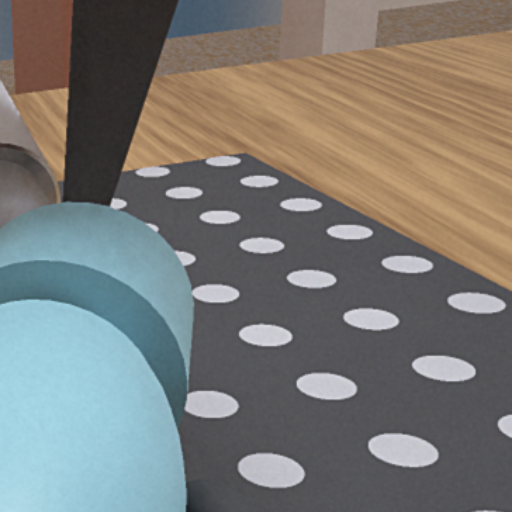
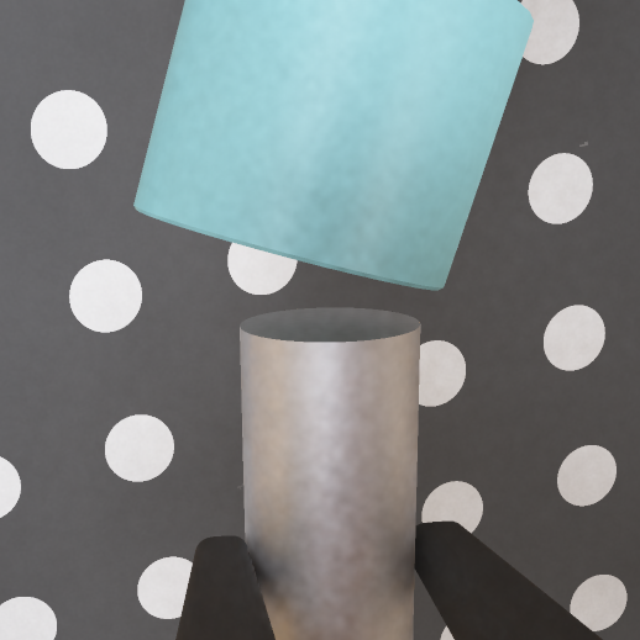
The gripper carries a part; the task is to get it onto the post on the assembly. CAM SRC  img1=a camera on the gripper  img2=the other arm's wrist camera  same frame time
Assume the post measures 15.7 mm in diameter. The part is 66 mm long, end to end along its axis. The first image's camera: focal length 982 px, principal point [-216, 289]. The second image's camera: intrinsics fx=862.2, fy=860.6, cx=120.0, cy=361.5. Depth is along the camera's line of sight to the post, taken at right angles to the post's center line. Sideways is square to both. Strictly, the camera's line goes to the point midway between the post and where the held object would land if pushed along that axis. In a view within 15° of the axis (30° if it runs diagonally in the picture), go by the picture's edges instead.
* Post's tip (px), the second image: [327, 323]
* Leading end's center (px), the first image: [76, 305]
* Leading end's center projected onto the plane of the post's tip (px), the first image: [65, 282]
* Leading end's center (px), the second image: [284, 247]
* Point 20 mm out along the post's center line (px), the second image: [327, 90]
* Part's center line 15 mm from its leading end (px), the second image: [337, 65]

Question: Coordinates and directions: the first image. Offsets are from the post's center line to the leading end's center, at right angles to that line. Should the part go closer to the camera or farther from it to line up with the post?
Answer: Farther

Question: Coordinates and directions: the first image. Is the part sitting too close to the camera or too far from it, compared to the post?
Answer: Too close
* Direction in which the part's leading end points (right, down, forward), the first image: [0.39, -0.36, 0.85]

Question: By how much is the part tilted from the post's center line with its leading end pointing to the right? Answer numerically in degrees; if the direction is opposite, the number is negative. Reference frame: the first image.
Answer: +16

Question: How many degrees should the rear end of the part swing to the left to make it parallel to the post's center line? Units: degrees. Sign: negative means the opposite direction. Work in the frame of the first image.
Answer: -16
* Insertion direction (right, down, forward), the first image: [0.09, -0.39, 0.92]
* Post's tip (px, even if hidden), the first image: [28, 302]
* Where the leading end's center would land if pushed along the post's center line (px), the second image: [285, 332]
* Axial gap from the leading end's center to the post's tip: 7.4 mm

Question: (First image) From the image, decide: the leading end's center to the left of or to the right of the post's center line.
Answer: Right

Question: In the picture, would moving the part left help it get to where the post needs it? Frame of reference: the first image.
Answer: Yes
